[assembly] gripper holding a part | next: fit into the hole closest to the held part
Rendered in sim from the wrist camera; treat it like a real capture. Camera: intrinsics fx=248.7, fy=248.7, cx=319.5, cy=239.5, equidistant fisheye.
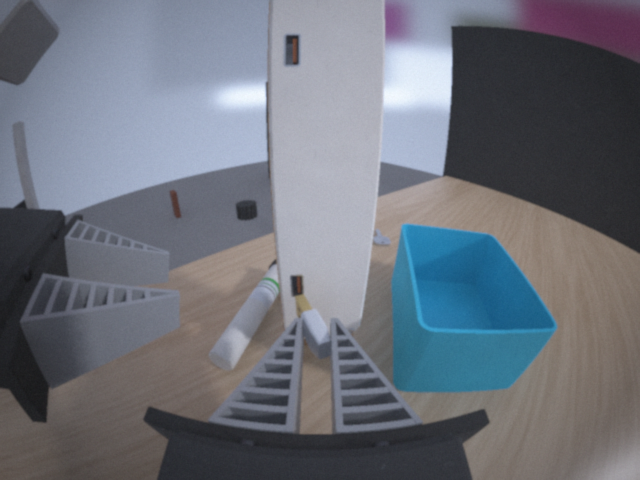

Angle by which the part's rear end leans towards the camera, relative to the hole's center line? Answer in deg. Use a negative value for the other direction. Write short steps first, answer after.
Tip at [300, 304]
20 mm back along its center line: [315, 333]
If it were straight, that would be at [301, 336]
The difference has a component of 0.4 px towards the camera
At about 1.52 px/mm, that's 0.4 / 1.52 = 0.3 mm
Its rear end leans asin(0.3 / 20) = 1° that way, so its tip points away from the camera
Final answer: 1
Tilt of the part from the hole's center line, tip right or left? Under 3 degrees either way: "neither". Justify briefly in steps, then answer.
Tip at [300, 304]
20 mm back along its center line: [315, 333]
If it were straight, that would be at [301, 336]
The difference has a component of 14.1 px right
At about 2.4 px/mm, that's 14.1 / 2.4 = 5.9 mm
Its rear end leans asin(5.9 / 20) = 17° that way, so its tip points left
Final answer: Left
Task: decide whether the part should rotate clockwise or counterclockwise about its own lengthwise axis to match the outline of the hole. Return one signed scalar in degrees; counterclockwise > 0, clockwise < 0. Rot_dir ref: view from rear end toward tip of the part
-1
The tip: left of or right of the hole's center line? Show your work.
Tip at [300, 304], hole at [297, 286]
Gap along the axis ≈ 6.9 mm
Pushed straight in, it lands at [299, 295]
Its miss has a component of 2.1 px right
Scale that way ≈ 2.04 px/mm
Offset = 2.1 / 2.04 = 1.0 mm
Final answer: Right
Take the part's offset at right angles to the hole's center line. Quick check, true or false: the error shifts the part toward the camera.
False
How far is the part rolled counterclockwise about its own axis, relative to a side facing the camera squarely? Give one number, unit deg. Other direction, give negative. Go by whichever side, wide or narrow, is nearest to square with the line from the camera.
-17
